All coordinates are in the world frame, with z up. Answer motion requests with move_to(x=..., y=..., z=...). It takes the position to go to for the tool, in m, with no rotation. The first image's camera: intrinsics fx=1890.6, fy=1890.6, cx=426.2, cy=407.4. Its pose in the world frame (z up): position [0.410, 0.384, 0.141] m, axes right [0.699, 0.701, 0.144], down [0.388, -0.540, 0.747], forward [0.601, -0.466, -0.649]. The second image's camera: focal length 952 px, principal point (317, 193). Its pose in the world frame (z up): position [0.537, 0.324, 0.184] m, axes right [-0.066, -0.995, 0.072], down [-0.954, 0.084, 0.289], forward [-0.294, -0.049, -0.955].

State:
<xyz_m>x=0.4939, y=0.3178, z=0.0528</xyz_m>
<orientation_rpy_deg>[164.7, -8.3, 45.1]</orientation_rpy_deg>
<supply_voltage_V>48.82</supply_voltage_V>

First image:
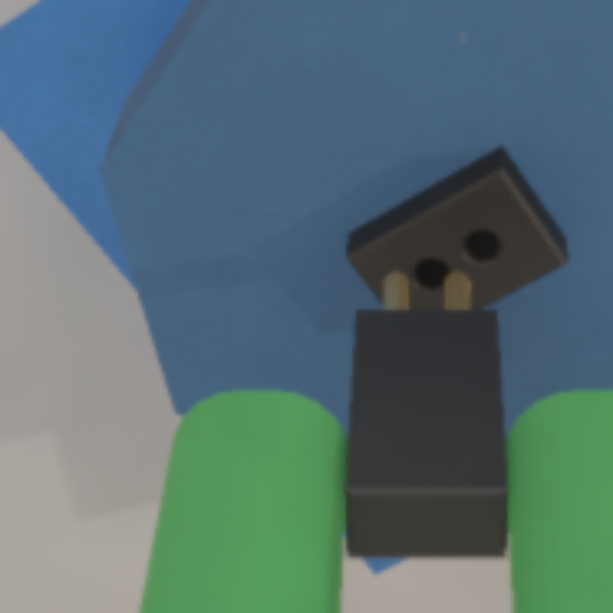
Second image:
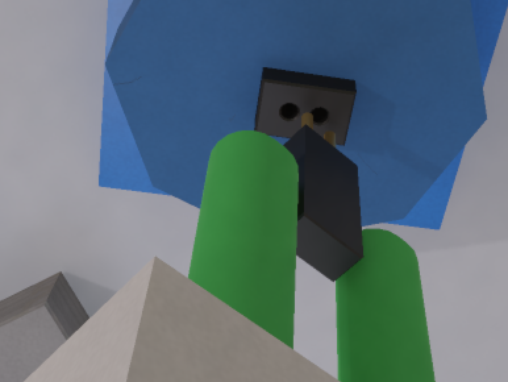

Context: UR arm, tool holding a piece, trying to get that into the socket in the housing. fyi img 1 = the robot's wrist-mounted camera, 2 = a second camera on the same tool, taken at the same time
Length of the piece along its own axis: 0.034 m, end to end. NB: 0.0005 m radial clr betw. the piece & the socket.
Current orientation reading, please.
[164.7, -8.3, 45.1]

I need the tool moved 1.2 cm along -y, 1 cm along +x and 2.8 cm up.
move_to(x=0.5039, y=0.3058, z=0.0808)
